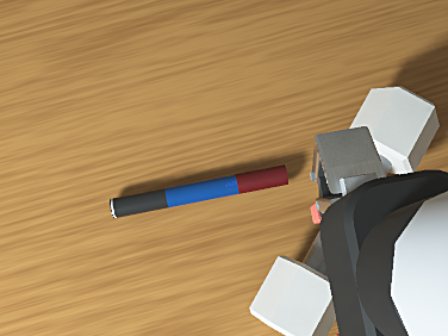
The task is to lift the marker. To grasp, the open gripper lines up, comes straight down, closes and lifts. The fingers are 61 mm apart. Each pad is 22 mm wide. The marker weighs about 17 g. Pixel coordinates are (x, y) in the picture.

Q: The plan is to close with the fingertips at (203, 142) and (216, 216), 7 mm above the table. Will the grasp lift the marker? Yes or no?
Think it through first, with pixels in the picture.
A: Way in: clear.
The fingers overlap it by 9 mm from their tips.
Width at the pads: 15 mm
Once gripped, the pads press on it head-on.
Weight: about 17 g
Center of mass: (200, 191), 10 mm horizontally from the middle of where it's gripped
The pads can hold that.
Answer: Yes
